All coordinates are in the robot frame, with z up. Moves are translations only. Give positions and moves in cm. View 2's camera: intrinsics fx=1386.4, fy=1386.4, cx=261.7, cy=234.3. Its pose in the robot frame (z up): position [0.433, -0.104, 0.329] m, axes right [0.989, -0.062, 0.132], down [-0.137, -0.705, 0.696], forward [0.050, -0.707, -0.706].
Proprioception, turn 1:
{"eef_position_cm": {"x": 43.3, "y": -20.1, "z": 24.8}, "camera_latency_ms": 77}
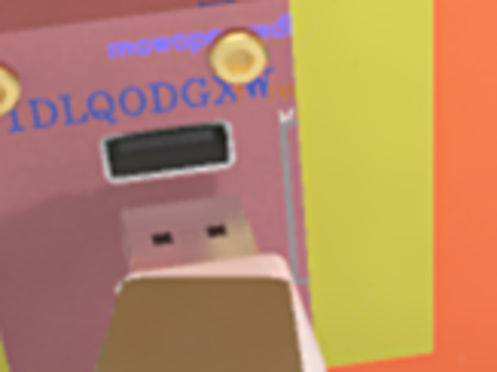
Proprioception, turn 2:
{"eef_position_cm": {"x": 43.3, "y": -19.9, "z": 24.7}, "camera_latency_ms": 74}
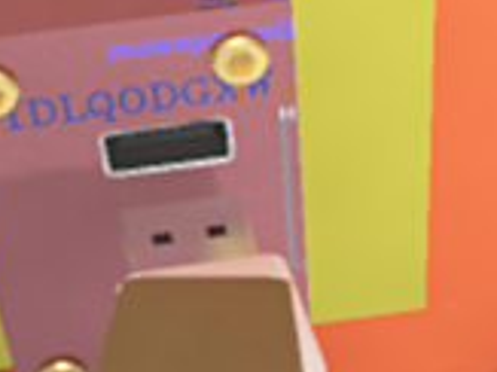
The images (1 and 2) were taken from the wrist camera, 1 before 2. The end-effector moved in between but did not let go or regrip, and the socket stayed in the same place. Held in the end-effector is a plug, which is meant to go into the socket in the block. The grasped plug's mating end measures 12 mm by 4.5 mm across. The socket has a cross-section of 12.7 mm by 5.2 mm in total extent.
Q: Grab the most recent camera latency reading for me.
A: 74 ms
